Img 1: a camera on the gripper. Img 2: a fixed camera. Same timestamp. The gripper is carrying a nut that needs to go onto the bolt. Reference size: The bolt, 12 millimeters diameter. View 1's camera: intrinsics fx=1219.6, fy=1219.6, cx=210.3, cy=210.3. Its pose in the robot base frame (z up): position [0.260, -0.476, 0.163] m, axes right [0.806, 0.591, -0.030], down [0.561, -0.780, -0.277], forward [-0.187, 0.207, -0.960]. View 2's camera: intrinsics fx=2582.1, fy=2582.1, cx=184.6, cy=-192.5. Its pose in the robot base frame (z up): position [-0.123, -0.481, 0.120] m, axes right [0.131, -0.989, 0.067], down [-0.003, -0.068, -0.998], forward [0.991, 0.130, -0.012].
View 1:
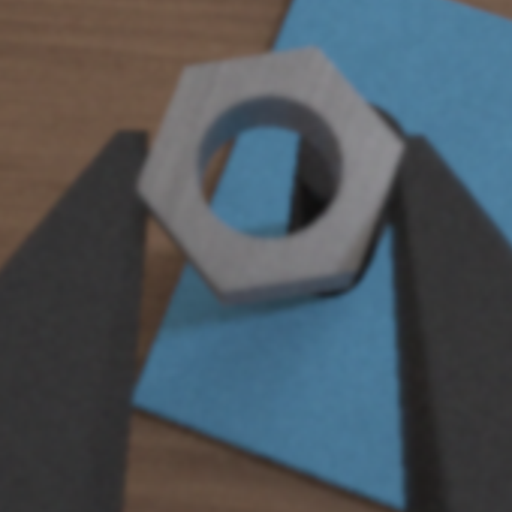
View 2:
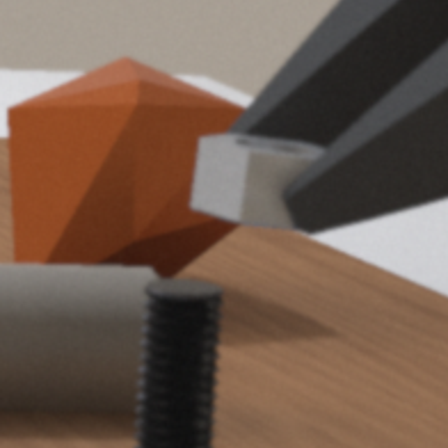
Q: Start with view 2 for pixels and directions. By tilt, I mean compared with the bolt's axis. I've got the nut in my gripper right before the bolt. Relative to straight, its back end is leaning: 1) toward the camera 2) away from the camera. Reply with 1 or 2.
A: 2

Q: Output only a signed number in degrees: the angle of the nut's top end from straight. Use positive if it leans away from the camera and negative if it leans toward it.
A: 2

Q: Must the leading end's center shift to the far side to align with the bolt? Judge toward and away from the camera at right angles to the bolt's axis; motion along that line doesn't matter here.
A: yes

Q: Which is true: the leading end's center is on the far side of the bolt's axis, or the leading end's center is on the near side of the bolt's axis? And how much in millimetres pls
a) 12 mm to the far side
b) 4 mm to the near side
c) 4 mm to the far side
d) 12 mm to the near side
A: b

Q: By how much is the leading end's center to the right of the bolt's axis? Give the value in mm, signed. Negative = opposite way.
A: +11

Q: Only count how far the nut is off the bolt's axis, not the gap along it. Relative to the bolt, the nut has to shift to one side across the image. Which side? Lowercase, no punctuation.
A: left

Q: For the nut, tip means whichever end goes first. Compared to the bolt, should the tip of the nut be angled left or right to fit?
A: Right.

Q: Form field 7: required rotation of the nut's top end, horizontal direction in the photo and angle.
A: Left, 4°
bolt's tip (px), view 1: (354, 152)
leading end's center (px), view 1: (268, 193)
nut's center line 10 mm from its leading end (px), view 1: (269, 166)
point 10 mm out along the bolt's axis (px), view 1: (363, 117)
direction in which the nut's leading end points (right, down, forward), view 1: [0.03, 0.20, 0.98]
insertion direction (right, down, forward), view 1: [0.03, 0.28, 0.96]
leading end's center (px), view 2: (266, 218)
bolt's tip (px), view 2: (184, 286)
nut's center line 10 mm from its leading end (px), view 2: (276, 148)
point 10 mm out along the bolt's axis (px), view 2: (189, 217)
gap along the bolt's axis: 11 mm
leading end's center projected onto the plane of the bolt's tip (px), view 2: (261, 297)
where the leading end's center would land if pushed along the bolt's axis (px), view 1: (266, 226)
